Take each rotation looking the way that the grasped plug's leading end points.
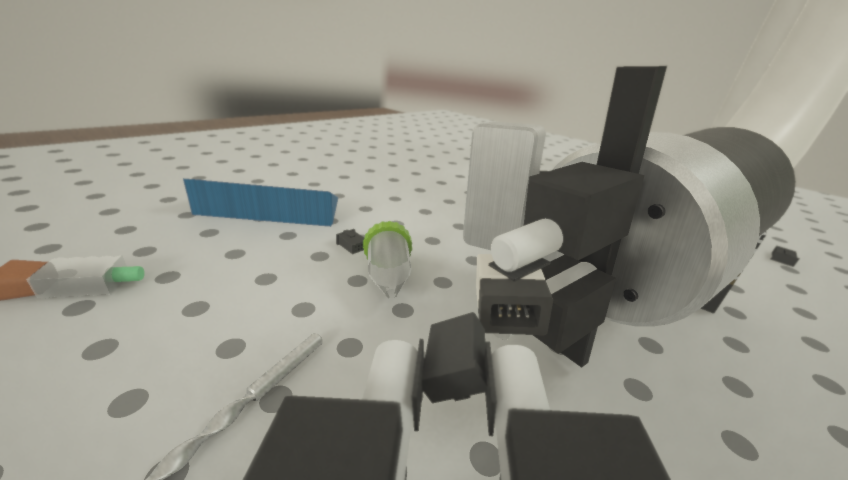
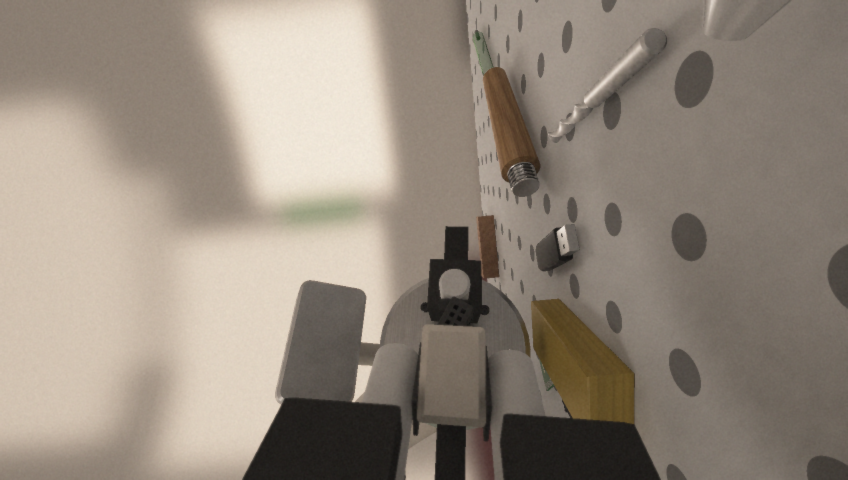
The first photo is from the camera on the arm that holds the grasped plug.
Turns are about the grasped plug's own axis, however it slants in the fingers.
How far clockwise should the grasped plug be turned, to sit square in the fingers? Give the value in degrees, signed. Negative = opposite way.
26.7
